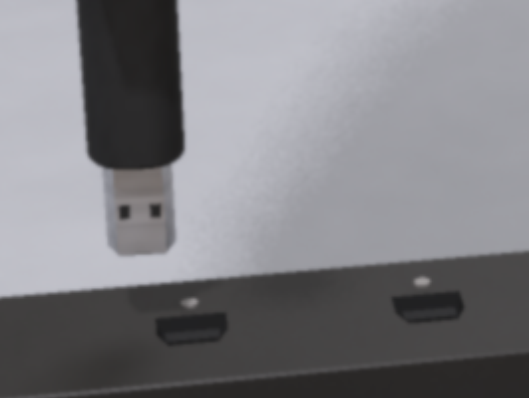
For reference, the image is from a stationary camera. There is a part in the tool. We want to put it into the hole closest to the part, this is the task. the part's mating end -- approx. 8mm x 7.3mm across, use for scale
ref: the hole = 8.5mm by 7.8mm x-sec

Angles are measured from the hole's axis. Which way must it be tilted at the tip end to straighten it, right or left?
right
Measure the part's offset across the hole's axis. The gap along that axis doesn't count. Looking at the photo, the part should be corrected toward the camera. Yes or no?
Yes
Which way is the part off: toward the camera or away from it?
Away from the camera, 3.1 mm.
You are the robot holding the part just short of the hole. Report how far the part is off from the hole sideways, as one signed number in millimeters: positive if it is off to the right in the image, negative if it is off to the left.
-5.0 mm
